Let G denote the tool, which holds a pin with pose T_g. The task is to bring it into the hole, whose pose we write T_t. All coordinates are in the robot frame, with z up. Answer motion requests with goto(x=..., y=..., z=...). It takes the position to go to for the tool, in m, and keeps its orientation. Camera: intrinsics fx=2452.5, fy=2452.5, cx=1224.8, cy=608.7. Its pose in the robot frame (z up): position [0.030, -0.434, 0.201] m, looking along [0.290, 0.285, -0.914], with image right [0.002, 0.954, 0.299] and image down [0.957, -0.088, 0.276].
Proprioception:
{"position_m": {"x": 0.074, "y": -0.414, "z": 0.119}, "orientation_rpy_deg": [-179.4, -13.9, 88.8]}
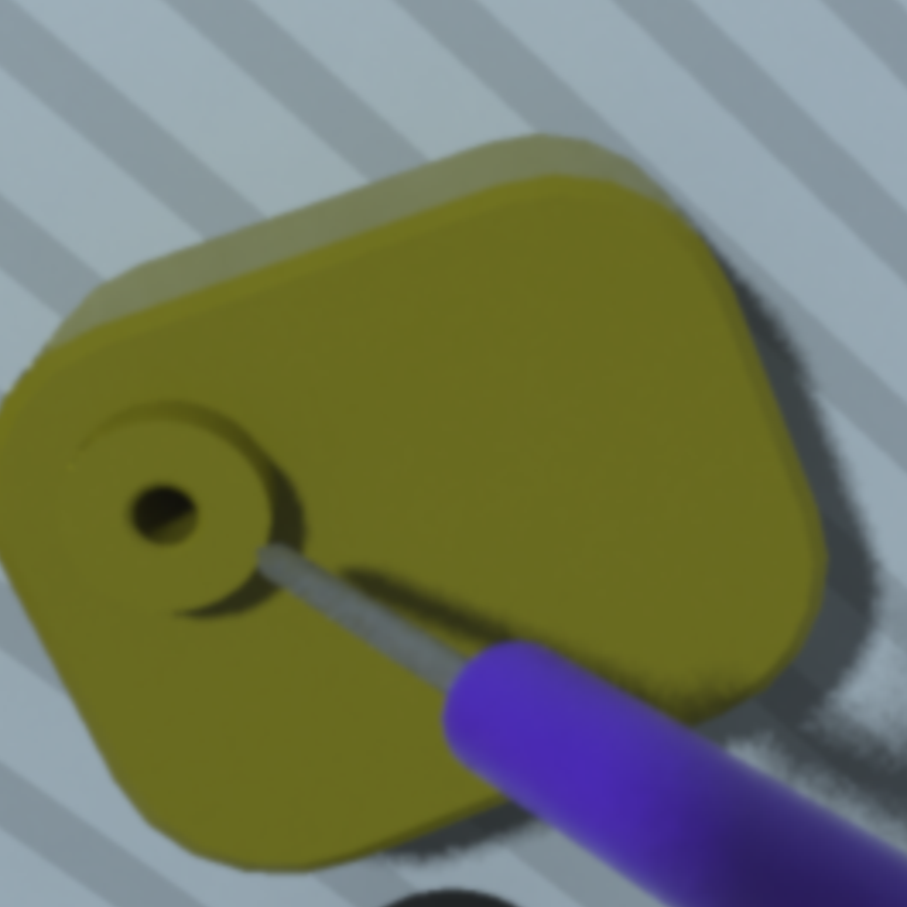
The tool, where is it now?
{"x": 0.074, "y": -0.414, "z": 0.119}
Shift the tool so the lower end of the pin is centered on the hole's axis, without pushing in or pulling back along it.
goto(x=0.073, y=-0.420, z=0.119)
